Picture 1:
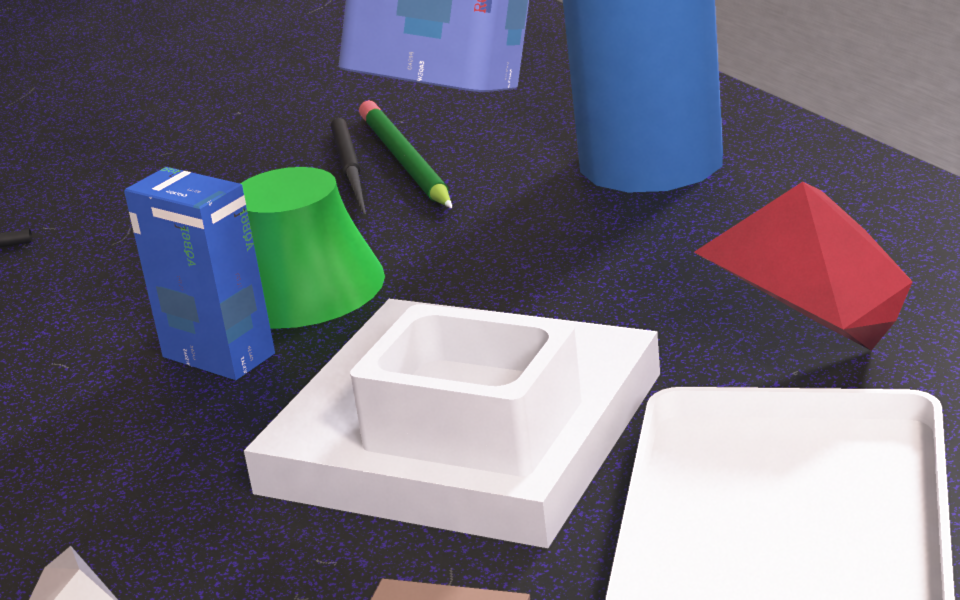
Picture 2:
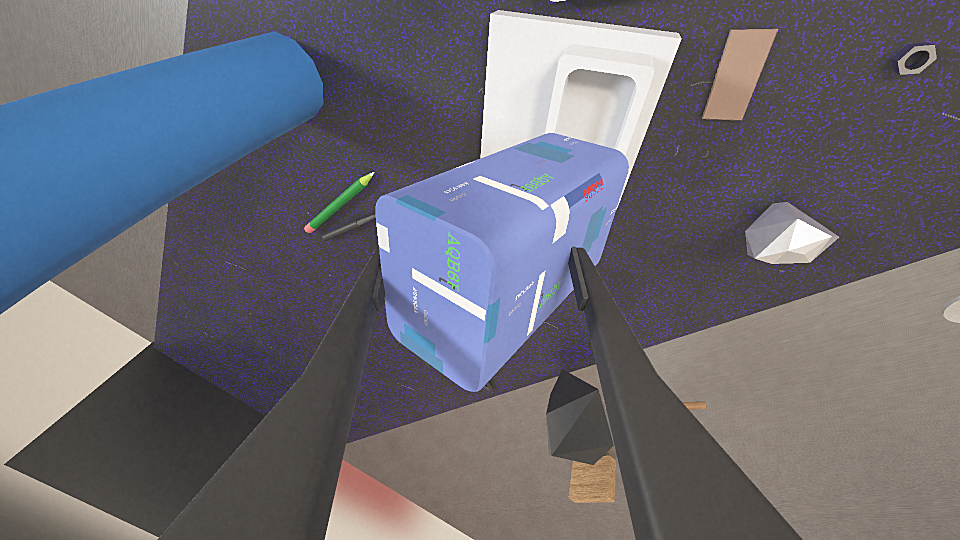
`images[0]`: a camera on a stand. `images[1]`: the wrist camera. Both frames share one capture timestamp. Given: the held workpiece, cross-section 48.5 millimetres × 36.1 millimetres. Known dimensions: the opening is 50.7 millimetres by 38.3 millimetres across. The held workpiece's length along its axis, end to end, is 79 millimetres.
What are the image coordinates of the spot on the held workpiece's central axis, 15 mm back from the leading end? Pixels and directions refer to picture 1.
x=434, y=29

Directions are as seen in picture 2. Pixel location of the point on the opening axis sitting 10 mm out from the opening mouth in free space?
x=589, y=126

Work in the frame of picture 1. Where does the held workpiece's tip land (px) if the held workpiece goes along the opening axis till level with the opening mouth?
x=464, y=349

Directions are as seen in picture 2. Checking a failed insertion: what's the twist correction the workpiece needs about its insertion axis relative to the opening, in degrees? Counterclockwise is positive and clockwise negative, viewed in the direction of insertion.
-3°

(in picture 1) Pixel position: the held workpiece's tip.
x=428, y=78

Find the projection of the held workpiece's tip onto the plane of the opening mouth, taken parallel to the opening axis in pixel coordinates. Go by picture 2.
x=590, y=119

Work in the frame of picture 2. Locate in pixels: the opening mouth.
x=591, y=120

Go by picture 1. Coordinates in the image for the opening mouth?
x=463, y=349

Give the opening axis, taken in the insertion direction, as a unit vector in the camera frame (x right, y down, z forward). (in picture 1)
[0.11, 0.87, 0.47]

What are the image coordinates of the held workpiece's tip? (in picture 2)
x=569, y=202

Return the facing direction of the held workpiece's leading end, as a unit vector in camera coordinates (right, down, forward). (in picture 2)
[0.61, -0.43, 0.67]

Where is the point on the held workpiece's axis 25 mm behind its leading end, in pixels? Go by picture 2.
x=537, y=225

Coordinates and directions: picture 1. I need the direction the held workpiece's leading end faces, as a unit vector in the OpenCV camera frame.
[-0.13, 0.97, 0.21]

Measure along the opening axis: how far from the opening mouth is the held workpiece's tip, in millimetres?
96 mm

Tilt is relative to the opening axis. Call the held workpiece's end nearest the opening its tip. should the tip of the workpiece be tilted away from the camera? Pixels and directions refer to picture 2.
no

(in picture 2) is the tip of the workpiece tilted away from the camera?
yes

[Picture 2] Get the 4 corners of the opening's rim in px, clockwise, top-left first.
x=568, y=66, x=640, y=77, x=611, y=166, x=550, y=154

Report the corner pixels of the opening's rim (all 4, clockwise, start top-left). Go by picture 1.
x=420, y=312, x=556, y=329, x=510, y=389, x=369, y=368
